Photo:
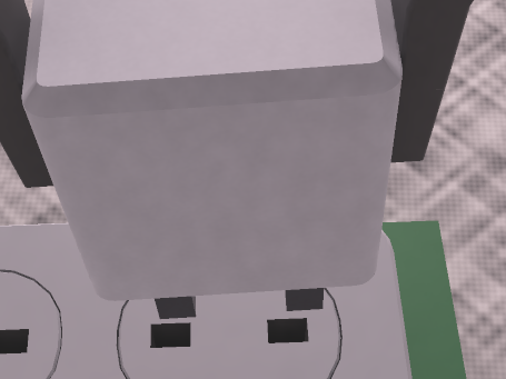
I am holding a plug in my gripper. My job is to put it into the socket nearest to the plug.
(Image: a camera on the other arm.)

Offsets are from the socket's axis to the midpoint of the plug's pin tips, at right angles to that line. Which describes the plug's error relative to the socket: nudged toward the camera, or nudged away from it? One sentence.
It's nudged toward the camera.

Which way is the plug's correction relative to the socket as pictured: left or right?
Left

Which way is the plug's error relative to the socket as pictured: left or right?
Right

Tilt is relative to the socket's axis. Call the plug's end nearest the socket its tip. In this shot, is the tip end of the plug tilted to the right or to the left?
It's tilted to the right.

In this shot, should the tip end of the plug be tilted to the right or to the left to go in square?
It should be tilted to the left.

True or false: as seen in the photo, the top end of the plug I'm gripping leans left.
True
